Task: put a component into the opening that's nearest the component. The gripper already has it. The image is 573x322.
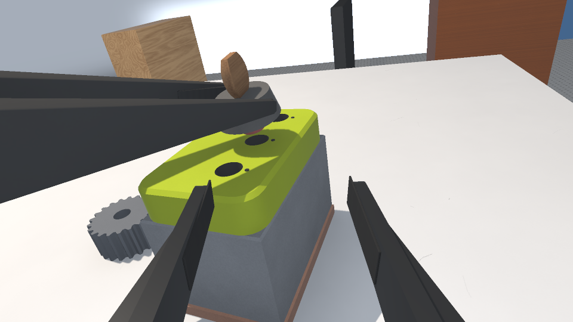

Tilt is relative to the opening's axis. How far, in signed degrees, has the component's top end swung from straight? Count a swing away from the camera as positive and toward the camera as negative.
-6°
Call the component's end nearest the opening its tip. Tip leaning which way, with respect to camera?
Away from the camera.
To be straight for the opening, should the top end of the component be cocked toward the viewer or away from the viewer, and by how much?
Away from the viewer, 6°
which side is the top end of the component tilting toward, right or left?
left
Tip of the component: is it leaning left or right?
Right.
